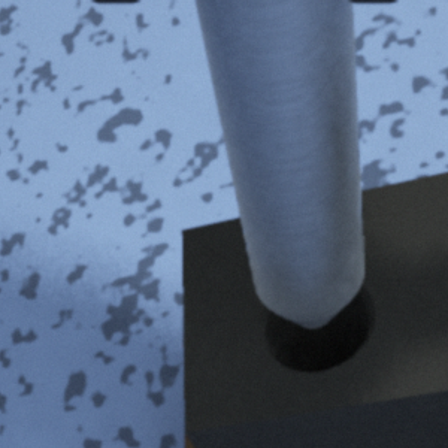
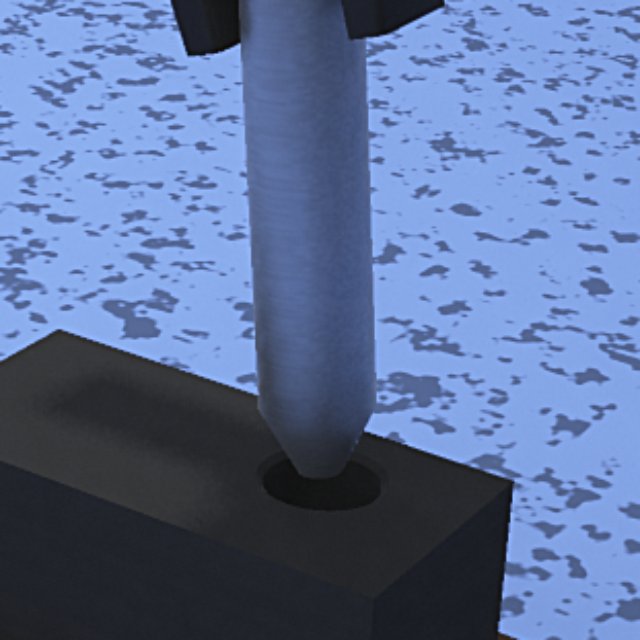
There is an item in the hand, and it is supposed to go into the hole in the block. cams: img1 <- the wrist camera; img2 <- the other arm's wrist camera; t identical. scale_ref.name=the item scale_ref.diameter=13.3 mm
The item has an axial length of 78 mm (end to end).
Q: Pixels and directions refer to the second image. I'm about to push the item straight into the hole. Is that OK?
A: Not yet. Swing the item's rear end 6 degrees to the right and 3 degrees nearer to the camera, pivoting on its tip. Shift the item 0.7 mm further from the camera. Then push it straight in.

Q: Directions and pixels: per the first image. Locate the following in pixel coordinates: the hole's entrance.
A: [315, 322]

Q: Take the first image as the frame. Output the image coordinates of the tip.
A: [313, 310]

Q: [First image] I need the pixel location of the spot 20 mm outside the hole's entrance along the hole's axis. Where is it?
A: [283, 224]

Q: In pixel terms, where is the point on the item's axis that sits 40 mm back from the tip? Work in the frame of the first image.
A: [281, 60]

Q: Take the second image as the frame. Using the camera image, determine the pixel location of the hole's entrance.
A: [322, 477]

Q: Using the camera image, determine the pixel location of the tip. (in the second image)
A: [320, 468]

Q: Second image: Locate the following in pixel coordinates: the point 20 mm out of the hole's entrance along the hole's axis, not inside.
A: [333, 319]

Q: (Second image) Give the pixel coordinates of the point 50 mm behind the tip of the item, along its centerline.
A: [303, 42]

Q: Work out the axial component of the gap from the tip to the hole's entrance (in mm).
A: 1.5 mm

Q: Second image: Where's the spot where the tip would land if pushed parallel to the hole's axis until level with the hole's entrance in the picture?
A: [319, 480]

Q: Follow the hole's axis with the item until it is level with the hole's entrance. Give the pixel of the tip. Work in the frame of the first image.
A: [315, 317]

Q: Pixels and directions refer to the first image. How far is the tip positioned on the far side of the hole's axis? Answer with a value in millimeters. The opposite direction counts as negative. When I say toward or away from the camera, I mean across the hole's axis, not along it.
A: 0.8

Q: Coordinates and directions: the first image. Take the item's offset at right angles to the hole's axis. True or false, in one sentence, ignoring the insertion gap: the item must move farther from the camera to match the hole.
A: False, it must not move farther from the camera.
